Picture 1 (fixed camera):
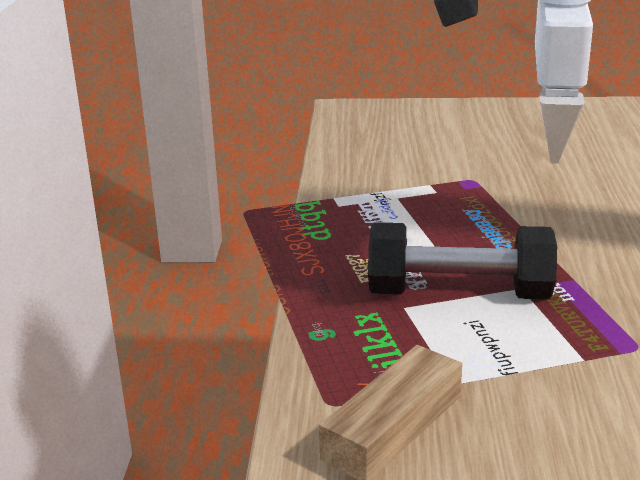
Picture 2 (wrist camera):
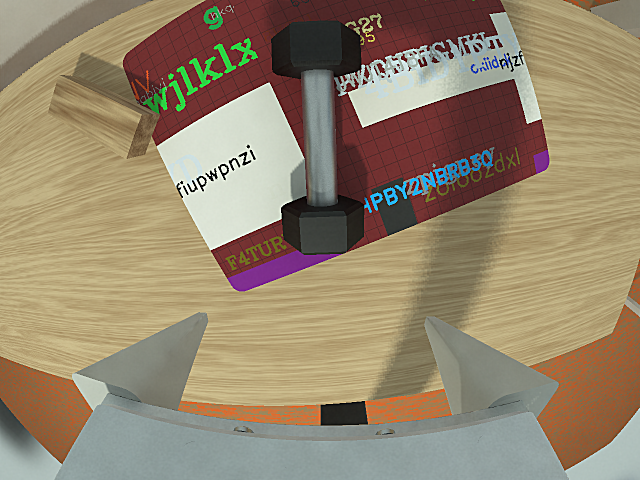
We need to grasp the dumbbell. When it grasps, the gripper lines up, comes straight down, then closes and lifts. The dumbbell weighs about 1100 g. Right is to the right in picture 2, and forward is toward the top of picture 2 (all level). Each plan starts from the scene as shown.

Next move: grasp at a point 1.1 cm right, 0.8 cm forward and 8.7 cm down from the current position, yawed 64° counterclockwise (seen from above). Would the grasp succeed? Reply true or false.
false

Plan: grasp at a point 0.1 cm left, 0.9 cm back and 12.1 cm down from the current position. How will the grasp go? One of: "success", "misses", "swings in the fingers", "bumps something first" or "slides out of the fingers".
slides out of the fingers

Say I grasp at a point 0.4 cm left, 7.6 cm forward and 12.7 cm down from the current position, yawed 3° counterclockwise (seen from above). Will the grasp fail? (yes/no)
no
